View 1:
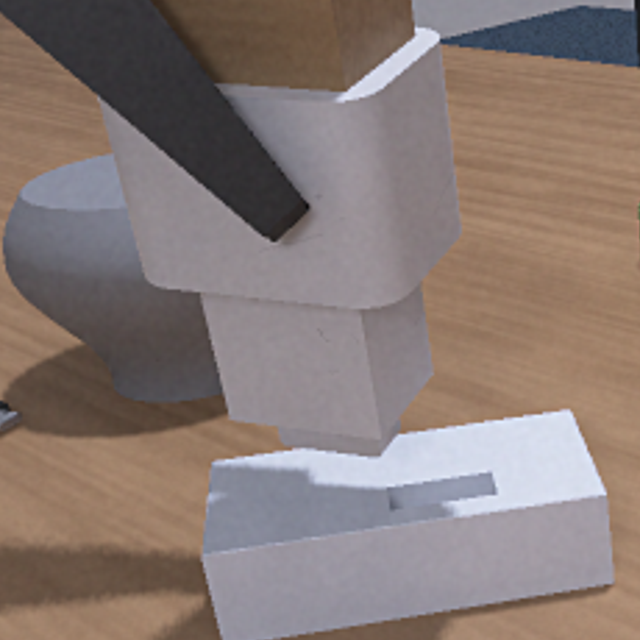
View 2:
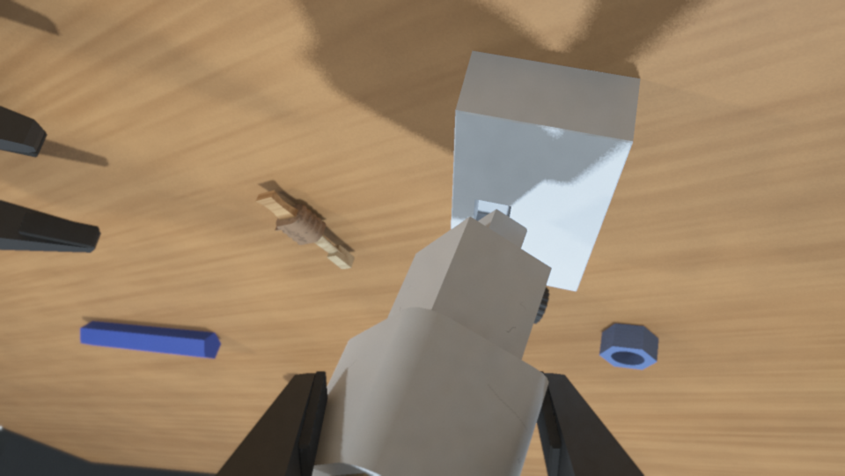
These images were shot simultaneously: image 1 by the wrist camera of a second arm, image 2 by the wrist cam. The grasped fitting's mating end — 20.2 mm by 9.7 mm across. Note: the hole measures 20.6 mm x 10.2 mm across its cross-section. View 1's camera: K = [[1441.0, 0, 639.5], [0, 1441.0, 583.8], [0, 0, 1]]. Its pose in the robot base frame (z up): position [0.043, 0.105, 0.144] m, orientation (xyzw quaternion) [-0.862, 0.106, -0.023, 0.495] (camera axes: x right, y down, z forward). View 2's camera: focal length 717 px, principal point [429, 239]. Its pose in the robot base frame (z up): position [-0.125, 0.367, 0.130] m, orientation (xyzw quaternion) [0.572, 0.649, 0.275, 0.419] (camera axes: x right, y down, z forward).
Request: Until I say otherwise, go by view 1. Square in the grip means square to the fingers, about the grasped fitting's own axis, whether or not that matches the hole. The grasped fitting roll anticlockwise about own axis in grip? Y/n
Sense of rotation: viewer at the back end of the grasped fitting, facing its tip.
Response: no
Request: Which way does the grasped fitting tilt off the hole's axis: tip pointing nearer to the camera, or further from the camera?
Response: further
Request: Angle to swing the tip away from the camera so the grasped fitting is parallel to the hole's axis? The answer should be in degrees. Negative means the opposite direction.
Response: -7
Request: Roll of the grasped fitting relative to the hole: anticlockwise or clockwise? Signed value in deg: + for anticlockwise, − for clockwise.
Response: -28
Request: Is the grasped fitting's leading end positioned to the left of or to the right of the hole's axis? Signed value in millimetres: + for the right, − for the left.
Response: -16.9
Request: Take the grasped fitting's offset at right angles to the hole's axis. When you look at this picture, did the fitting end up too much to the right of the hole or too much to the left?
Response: left
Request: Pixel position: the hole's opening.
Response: [441, 490]
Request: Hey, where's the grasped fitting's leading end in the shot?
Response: [342, 439]
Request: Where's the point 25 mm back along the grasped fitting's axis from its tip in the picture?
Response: [319, 319]
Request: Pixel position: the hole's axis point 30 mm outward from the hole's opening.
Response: [419, 344]
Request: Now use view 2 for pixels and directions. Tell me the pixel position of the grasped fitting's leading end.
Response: [491, 230]
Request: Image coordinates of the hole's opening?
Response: [490, 222]
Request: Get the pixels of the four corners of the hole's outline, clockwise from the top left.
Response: [474, 199], [511, 206], [505, 244], [471, 238]
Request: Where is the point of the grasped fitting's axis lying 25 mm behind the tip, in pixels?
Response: [459, 314]
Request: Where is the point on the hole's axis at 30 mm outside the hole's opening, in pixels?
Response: [469, 316]
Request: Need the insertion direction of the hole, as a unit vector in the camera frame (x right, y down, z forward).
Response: [0.23, -0.84, 0.50]
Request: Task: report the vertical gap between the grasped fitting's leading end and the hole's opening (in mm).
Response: 12.9
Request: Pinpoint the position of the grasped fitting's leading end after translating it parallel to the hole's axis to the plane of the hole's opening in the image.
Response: [501, 190]
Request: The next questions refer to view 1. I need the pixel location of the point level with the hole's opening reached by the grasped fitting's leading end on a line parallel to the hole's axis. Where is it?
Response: [353, 500]
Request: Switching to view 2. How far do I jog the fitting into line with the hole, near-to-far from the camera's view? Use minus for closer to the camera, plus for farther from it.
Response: +17.0 mm
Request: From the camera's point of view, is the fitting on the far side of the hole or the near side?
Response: The near side
